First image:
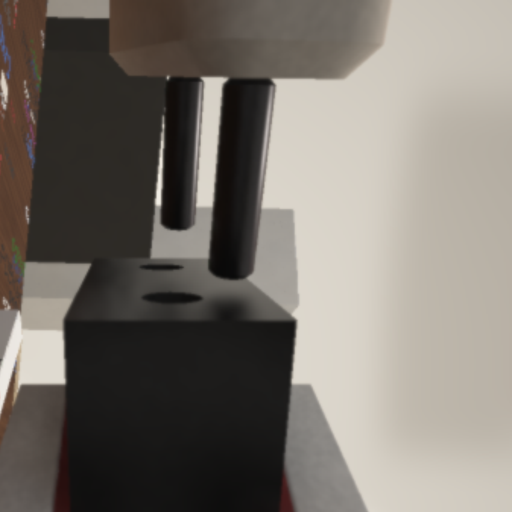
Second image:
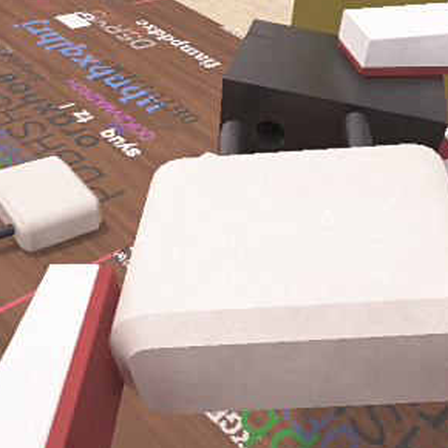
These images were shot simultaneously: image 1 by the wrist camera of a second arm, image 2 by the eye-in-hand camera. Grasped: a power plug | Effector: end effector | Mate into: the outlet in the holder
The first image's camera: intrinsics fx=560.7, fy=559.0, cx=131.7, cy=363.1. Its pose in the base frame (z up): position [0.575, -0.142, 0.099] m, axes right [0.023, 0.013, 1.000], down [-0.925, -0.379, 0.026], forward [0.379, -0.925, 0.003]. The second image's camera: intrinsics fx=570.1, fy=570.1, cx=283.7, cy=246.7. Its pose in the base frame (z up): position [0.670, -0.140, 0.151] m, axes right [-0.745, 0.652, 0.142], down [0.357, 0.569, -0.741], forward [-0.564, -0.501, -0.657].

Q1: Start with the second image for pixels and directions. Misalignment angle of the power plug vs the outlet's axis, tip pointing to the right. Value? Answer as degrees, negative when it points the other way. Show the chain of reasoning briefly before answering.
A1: Tip at (294, 127)
30 mm back along its center line: (300, 256)
If it were straight, that would be at (259, 253)
The difference has a component of 41.4 px to the right
At about 8.36 px/mm, that's 41.4 / 8.36 = 5.0 mm
Its rear end leans asin(5.0 / 30) = 10° that way, so its tip points to the left
So: -10

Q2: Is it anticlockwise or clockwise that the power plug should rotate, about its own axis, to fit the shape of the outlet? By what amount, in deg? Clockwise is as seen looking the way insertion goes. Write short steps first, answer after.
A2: Across its tip, its midline runs from (221, 131) to (367, 122)
Matched to the outlet, that would run from (221, 118) to (365, 135)
So it's rolled about 12° anticlockwise
So: clockwise, 12 degrees

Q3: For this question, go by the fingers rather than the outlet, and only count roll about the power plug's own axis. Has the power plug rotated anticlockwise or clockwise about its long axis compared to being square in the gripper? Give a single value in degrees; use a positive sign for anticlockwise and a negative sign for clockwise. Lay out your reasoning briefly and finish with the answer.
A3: Across its tip, its midline runs from (221, 131) to (367, 122)
Square in the fingers, that would run from (221, 126) to (367, 127)
So it's rolled about 5° anticlockwise
So: 5

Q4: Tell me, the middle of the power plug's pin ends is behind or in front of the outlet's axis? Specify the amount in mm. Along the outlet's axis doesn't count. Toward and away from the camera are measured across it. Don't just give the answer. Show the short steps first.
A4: The second image: tip at (294, 127), outlet at (325, 146)
The first image: tip at (200, 247), outlet at (165, 279)
Let g be the gap along the axis, d the offset away from the second image's camera, and s the offset to the right in the second image
s ≈ -5.6 mm
In the second image it looks -2.1 mm out along the axis: 0.53 g + 0.85 d + 0.05 s = -2.1
In the first image it looks 3.6 mm out along the axis: 0.99 g - 0.16 s = 3.6
Solving: g = 2.7 mm, d = -3.8 mm
So: in front, 3.8 mm
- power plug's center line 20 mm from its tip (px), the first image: (215, 41)
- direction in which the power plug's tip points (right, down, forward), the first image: [-0.01, 0.89, 0.46]
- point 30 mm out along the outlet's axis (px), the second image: (301, 270)
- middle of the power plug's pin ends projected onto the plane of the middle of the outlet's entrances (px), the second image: (296, 118)
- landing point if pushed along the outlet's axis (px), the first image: (199, 272)
